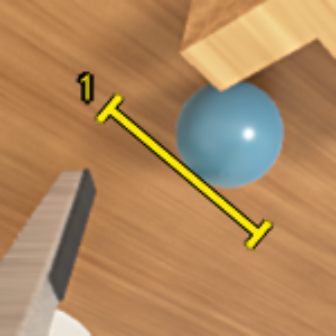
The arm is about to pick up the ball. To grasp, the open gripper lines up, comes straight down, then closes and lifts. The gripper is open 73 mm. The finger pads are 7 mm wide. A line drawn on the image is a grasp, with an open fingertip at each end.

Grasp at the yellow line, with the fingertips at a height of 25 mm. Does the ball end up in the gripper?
No
